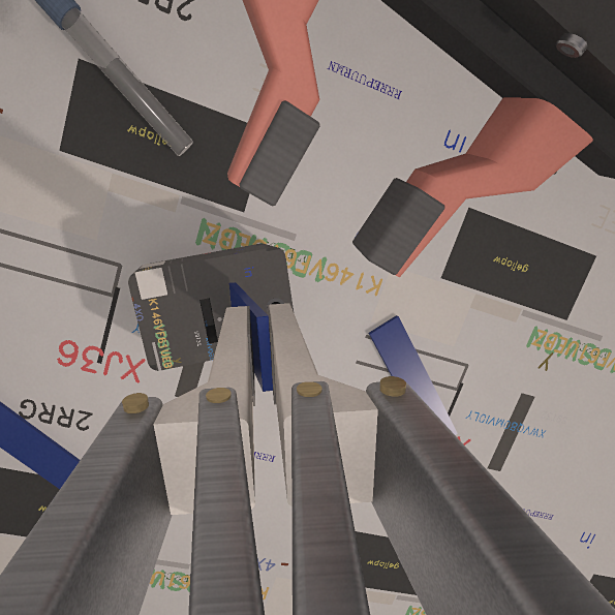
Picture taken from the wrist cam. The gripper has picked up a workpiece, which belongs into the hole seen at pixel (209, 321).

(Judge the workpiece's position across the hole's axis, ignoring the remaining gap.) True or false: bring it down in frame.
True
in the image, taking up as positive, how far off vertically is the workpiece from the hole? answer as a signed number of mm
+8.8 mm
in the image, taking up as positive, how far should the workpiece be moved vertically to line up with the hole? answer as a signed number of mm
-8.8 mm
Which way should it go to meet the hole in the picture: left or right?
Left
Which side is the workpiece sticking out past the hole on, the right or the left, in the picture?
right
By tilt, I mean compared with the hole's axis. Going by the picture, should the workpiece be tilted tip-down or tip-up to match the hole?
tip-up
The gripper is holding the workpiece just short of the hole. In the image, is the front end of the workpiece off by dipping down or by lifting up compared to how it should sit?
down
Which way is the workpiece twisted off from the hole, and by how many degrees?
Clockwise, 5°
